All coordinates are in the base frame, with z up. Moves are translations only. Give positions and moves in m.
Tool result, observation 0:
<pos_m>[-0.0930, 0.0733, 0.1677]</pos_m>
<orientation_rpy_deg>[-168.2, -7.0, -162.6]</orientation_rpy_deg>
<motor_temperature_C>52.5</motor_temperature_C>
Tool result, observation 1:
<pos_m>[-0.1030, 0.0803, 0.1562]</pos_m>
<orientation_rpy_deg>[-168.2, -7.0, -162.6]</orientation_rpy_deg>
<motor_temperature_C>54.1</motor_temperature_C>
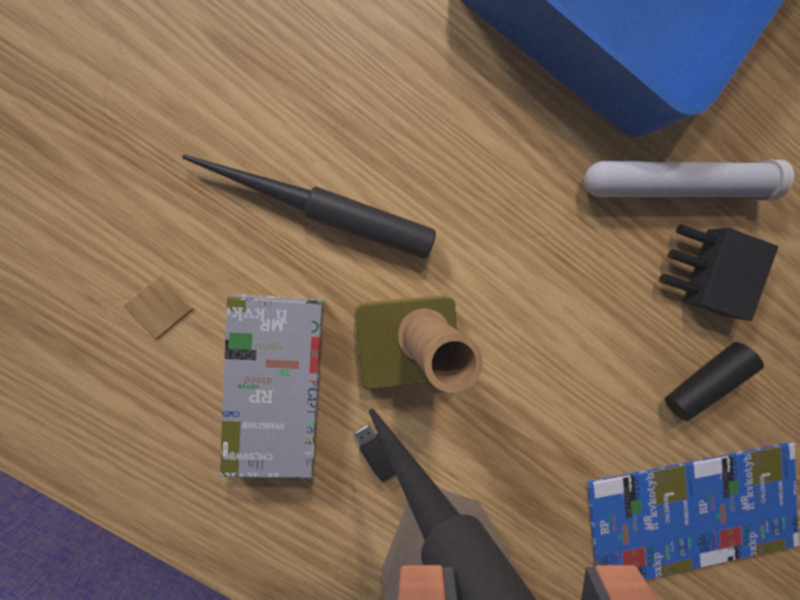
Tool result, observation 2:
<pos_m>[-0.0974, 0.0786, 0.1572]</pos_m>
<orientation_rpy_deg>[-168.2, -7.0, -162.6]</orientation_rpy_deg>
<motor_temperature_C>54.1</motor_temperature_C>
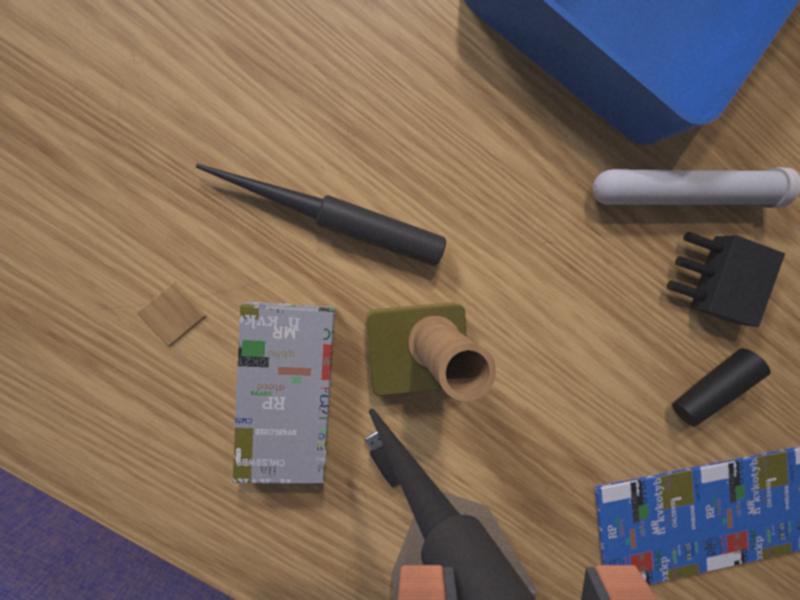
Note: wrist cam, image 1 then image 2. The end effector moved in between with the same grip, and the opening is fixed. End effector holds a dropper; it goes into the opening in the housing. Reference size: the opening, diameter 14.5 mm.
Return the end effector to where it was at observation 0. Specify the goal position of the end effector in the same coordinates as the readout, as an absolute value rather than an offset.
[-0.0930, 0.0733, 0.1677]
